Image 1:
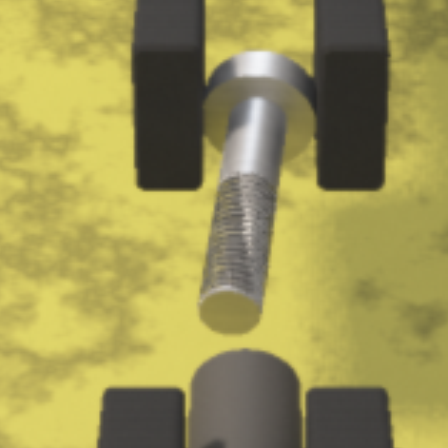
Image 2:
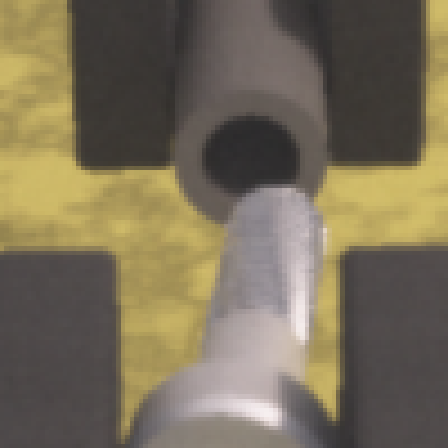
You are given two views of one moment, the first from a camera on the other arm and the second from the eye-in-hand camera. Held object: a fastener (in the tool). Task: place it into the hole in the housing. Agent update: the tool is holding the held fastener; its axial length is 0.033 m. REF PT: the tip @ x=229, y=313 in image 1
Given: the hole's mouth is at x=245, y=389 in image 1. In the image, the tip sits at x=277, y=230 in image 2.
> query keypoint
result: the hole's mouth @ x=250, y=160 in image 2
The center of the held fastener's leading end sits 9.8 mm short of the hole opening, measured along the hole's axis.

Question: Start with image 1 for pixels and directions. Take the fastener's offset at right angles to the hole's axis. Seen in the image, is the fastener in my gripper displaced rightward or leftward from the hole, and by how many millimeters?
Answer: Leftward, 1.4 mm
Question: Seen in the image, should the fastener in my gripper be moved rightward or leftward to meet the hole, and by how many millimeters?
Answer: Rightward, 1.4 mm
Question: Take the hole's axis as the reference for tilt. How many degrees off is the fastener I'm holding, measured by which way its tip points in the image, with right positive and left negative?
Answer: -6°
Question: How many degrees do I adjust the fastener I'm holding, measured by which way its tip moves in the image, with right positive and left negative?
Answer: 6°
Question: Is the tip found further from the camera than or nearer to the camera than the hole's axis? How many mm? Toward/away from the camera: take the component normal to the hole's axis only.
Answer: 0.0 mm
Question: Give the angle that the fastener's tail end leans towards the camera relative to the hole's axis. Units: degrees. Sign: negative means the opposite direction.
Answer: 1
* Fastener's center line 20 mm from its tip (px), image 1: x=250, y=172
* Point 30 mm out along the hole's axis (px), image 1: x=245, y=174
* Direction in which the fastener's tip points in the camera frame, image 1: [-0.10, 0.68, -0.73]
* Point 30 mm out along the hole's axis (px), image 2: x=256, y=396
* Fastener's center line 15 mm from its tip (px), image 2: x=255, y=345
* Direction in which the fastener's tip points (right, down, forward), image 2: [0.08, -0.40, 0.91]
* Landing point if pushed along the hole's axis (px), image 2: x=274, y=160
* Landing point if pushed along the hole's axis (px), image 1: x=228, y=389
